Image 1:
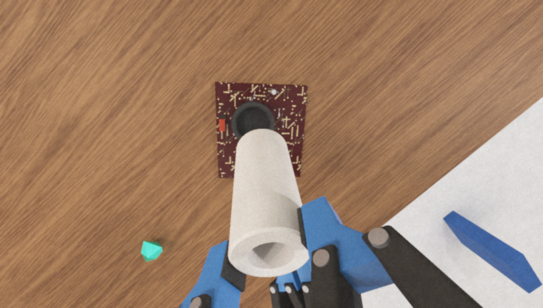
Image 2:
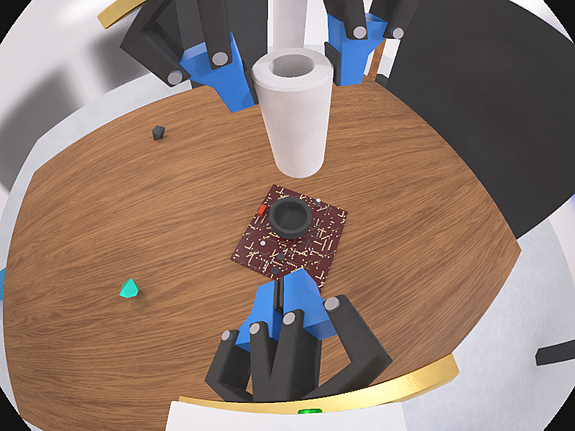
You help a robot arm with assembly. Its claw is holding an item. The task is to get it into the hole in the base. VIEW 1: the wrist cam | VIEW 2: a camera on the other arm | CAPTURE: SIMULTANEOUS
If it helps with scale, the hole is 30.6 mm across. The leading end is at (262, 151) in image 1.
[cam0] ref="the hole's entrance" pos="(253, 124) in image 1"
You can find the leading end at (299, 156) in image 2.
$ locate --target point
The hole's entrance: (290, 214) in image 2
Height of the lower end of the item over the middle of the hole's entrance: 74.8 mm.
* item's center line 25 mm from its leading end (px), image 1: (264, 179)
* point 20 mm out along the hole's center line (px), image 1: (254, 128)
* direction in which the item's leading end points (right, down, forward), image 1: [-0.08, -0.57, 0.82]
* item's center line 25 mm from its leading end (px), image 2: (297, 131)
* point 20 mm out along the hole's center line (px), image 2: (292, 201)
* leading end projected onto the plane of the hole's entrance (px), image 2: (291, 216)
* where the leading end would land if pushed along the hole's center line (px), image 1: (255, 126)

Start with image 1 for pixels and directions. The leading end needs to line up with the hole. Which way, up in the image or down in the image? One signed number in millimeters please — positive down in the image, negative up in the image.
-2

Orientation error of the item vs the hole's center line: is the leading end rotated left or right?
right

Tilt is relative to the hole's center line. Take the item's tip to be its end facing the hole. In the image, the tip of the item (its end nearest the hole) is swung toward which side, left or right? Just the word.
right

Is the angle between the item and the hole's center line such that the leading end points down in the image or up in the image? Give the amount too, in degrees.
17 degrees up

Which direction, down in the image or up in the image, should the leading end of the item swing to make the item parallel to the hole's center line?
down

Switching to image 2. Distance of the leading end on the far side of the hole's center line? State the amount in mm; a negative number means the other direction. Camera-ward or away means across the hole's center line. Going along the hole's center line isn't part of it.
-3

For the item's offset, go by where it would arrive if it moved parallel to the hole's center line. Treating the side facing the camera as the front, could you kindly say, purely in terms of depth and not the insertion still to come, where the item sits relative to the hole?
In front of it
